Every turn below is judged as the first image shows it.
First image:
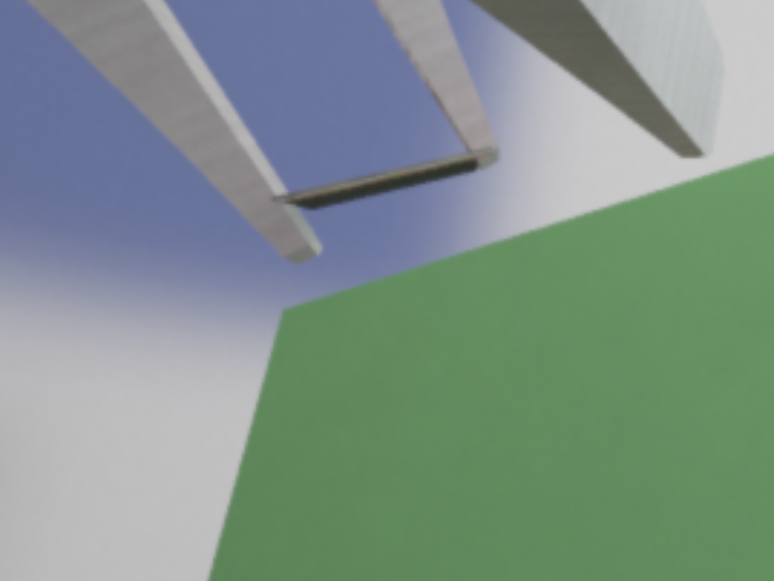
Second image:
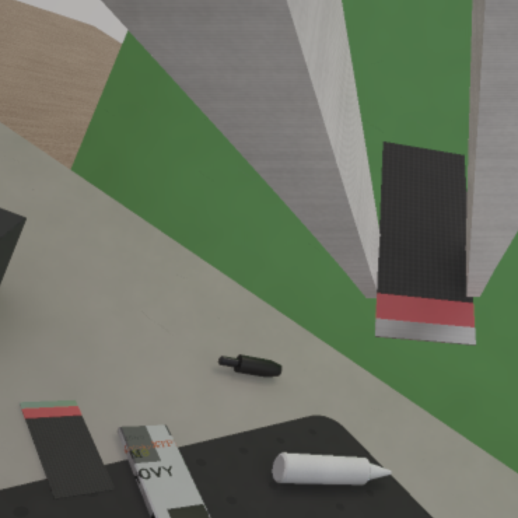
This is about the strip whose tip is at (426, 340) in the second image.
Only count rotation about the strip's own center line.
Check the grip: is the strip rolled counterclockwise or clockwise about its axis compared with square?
clockwise
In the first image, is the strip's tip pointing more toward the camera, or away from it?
toward
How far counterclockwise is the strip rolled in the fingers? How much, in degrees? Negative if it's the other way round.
-15
